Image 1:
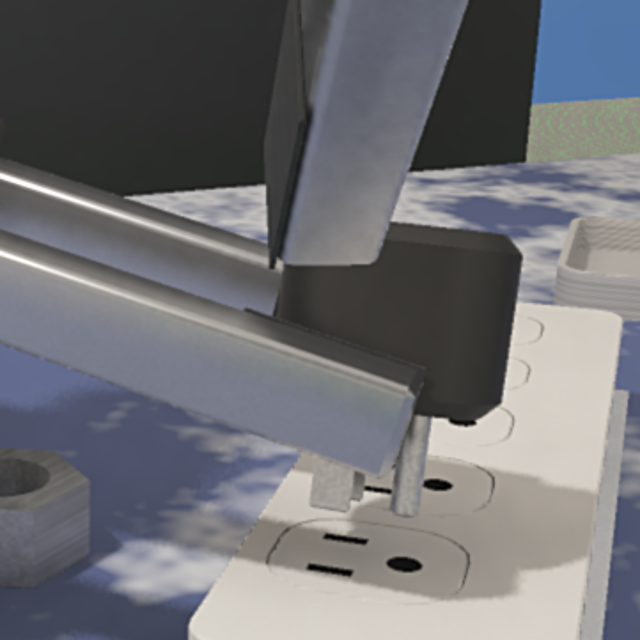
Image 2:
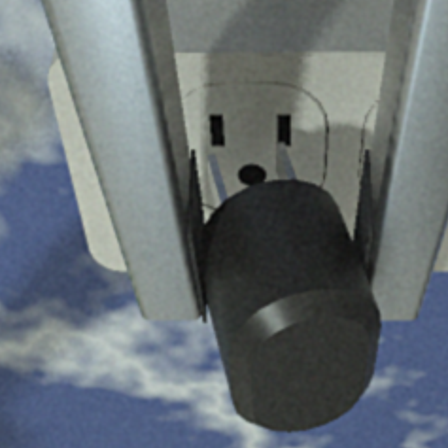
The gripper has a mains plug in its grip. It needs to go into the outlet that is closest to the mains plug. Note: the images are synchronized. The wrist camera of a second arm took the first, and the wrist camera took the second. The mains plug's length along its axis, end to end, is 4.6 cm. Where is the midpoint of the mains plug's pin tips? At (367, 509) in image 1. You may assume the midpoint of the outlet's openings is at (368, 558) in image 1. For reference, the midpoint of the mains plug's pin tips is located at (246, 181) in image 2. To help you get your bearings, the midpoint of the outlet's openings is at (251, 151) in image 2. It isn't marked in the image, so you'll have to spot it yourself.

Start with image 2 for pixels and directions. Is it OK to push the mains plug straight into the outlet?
No. Tilt the mains plug's back end 14° to the left, pivoting on its tip. Shift the mains plug 0.8 mm to the right and 0.6 mm further from the camera. Then push it straight in.
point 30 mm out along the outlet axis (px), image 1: (380, 386)
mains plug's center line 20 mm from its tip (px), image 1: (383, 387)
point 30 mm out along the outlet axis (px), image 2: (248, 265)
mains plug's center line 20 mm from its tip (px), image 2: (271, 259)
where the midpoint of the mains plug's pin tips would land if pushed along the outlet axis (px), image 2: (247, 149)
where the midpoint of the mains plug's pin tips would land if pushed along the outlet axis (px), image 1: (363, 560)

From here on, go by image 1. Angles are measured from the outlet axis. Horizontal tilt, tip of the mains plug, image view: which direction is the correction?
Right
